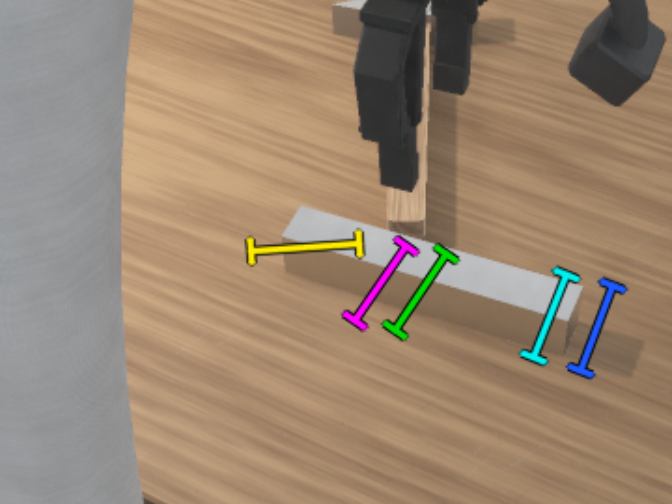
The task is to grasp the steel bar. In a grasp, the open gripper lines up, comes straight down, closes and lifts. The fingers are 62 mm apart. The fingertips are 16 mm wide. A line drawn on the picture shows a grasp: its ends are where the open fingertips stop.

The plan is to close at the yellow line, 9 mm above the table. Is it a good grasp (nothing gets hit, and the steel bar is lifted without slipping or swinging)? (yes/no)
no
